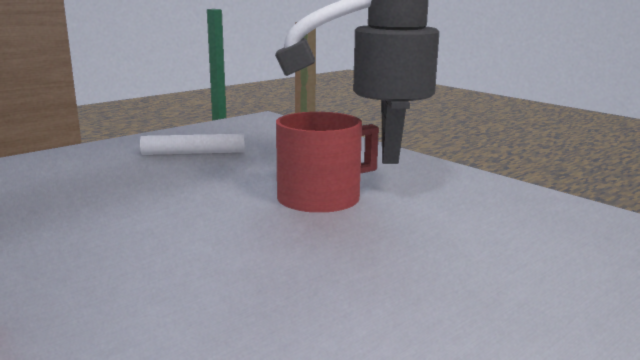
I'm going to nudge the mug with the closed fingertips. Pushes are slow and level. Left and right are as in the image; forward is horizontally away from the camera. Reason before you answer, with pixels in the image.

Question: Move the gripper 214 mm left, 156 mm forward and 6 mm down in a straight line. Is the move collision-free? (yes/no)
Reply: Path of the gripper's tip: (390, 163) to (206, 129)
Height above the table: 35 mm to 29 mm
After 13 mm, a finger hits the mug at (370, 128).
Answer: no
